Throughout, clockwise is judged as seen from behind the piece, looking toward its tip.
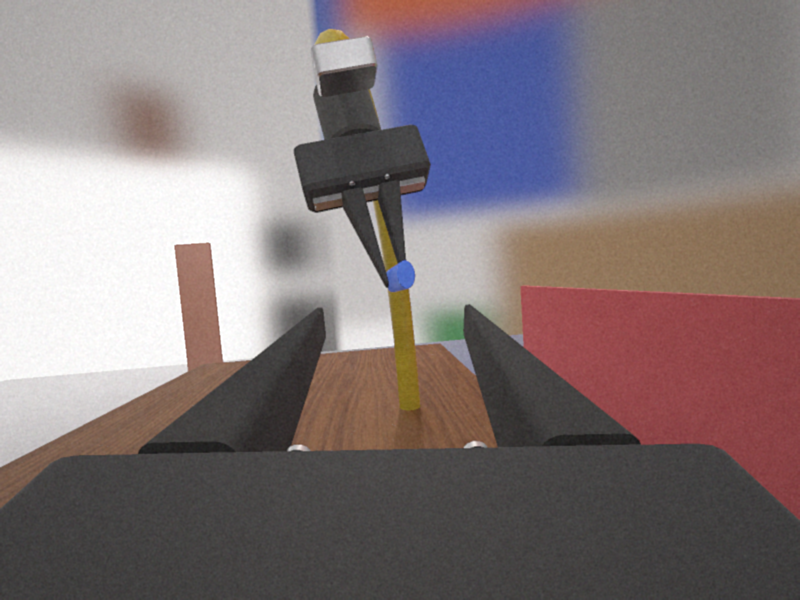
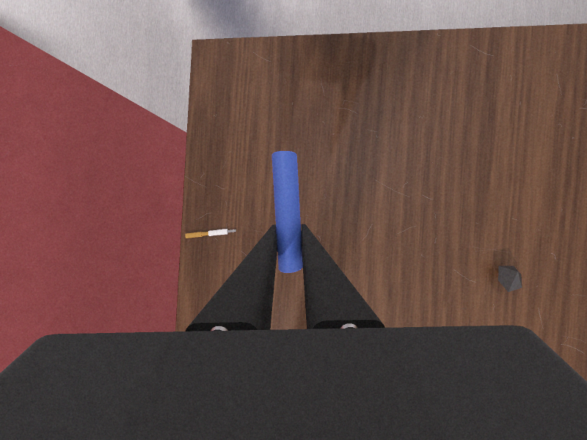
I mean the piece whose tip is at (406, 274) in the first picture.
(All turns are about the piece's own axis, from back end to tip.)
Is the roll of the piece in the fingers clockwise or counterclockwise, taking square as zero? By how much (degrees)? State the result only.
Counterclockwise, 8.8°
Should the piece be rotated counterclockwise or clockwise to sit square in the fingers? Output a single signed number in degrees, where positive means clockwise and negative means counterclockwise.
+8.8
